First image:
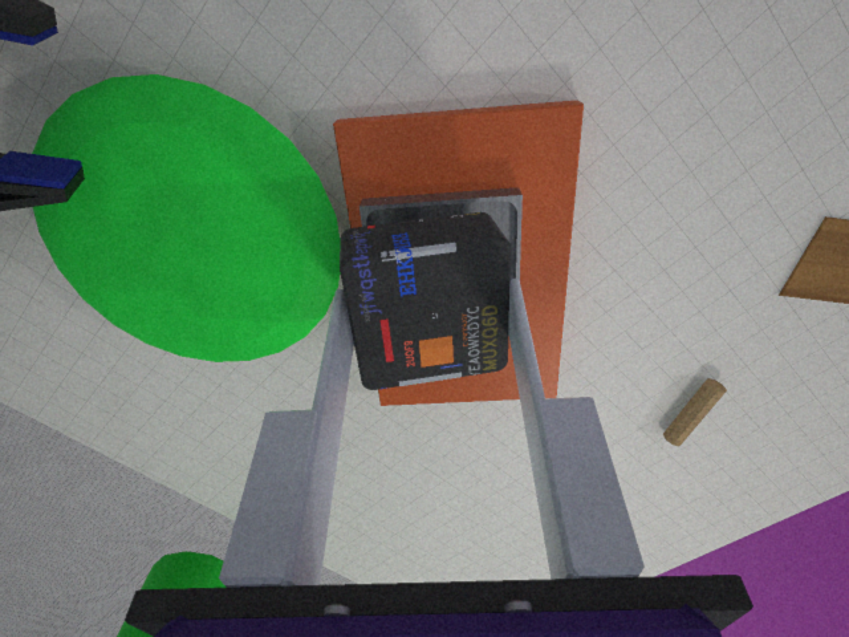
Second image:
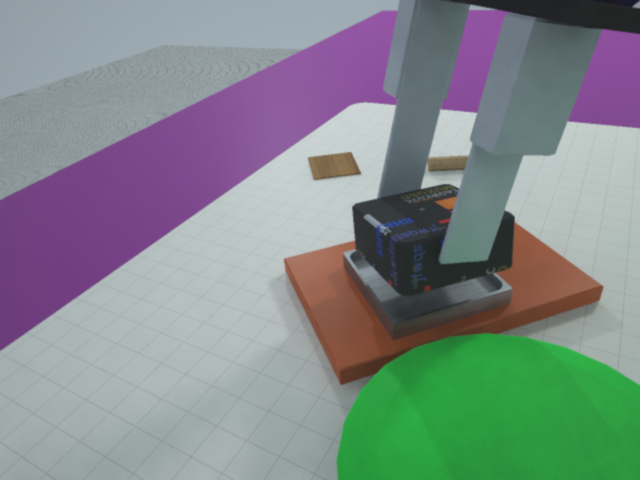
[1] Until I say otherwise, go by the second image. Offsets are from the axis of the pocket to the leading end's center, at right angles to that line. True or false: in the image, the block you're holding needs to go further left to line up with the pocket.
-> True
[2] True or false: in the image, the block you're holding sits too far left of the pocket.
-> False
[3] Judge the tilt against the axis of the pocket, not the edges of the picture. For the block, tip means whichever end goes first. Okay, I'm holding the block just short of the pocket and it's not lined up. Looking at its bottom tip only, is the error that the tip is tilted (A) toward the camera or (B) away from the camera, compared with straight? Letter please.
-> A
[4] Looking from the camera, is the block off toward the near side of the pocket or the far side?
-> Near side
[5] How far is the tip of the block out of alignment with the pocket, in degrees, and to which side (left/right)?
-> 4 degrees, right
